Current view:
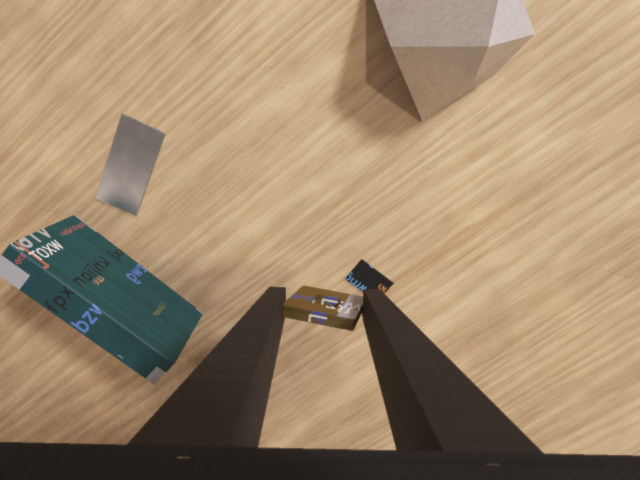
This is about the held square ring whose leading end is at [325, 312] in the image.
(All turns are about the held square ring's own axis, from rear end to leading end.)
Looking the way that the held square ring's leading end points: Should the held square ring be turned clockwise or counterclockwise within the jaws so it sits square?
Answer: counterclockwise
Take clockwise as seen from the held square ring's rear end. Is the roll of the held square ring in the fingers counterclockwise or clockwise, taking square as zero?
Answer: clockwise
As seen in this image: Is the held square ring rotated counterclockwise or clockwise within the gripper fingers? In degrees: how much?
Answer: 15° clockwise
